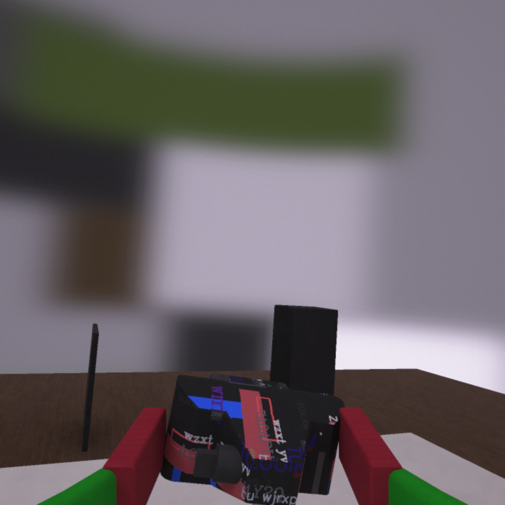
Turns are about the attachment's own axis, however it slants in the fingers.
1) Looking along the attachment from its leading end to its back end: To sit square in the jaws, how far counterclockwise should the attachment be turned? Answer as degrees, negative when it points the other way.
-11
